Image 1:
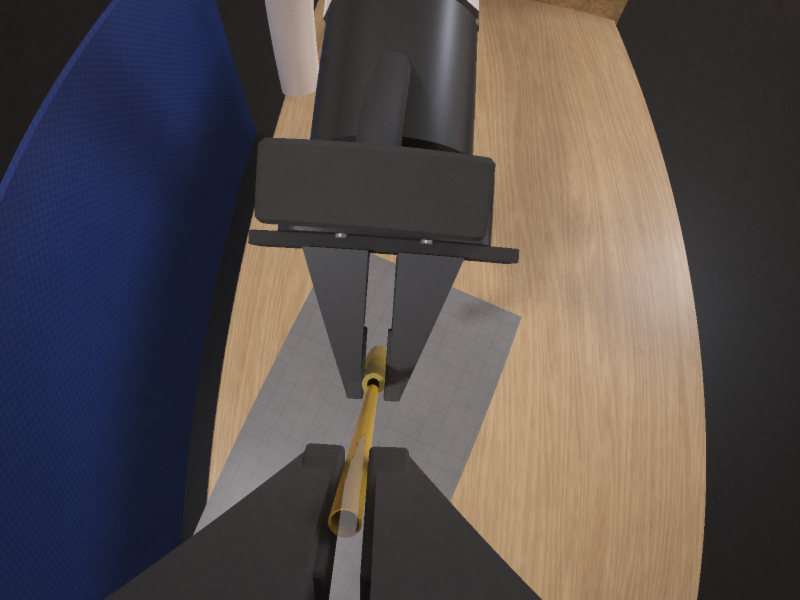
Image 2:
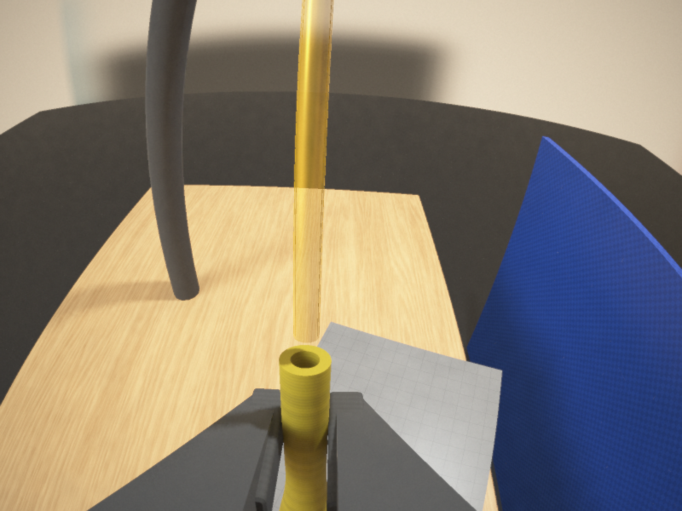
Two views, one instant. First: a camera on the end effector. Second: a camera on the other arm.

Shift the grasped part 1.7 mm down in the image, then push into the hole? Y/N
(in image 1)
No. That move goes the wrong way. Move the grasped part 1.7 mm up in the image. Then guide it straight in.
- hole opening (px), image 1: (373, 384)
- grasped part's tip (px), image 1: (372, 390)
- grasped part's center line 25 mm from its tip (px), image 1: (370, 401)
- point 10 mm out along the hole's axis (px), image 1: (372, 388)
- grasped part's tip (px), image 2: (306, 335)
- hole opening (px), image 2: (305, 359)
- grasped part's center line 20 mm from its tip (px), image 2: (308, 218)
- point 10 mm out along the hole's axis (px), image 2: (305, 307)
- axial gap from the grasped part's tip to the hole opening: 3.7 mm
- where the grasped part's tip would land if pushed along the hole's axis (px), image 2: (306, 353)
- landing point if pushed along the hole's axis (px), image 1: (372, 388)

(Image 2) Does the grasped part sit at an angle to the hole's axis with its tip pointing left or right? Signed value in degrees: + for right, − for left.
0
